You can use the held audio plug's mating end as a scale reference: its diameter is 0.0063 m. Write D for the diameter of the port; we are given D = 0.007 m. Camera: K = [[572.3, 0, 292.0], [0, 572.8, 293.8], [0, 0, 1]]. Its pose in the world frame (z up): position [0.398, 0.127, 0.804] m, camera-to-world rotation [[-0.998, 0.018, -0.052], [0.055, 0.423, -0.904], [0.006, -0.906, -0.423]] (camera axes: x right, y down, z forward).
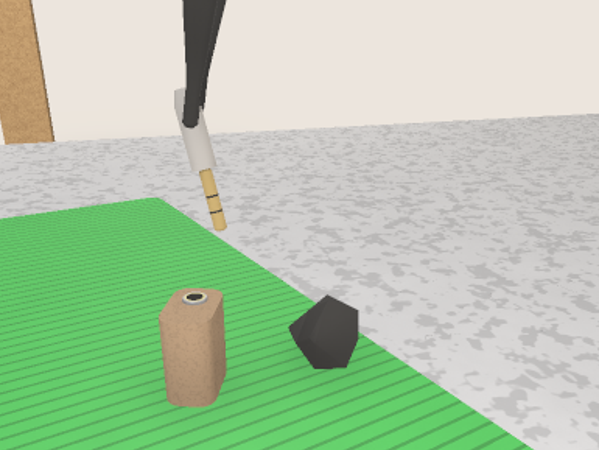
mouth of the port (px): [194, 296]
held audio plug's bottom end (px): [221, 230]
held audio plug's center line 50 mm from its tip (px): [193, 126]
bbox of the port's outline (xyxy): [186, 293, 203, 300]
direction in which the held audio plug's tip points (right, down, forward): [0.23, 0.94, 0.25]
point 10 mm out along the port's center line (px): [193, 274]
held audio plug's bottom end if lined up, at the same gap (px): [193, 271]
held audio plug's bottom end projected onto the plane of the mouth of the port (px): [222, 251]
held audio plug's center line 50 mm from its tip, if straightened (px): [216, 124]
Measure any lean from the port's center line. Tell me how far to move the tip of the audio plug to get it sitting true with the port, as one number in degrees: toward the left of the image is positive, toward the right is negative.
12°
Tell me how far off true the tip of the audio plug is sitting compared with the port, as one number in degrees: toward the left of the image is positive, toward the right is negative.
-12°
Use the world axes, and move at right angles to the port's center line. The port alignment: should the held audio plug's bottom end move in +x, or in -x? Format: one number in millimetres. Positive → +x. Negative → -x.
8.5
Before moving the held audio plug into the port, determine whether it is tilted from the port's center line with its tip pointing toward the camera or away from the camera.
toward
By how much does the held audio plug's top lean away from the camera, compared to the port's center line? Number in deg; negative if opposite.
12
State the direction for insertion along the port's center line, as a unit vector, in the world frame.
[0.00, 0.00, -1.00]
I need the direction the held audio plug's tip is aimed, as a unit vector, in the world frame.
[-0.23, 0.18, -0.96]
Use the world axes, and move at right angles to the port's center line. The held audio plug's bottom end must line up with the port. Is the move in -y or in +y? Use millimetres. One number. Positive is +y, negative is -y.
52.4
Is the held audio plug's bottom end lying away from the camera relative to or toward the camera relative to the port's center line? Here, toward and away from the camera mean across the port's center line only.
away
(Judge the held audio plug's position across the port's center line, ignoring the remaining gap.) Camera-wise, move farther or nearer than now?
Nearer
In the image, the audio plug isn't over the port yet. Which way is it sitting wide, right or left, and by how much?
Right, 13.5 mm
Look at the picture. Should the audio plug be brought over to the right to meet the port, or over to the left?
left
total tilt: 17°
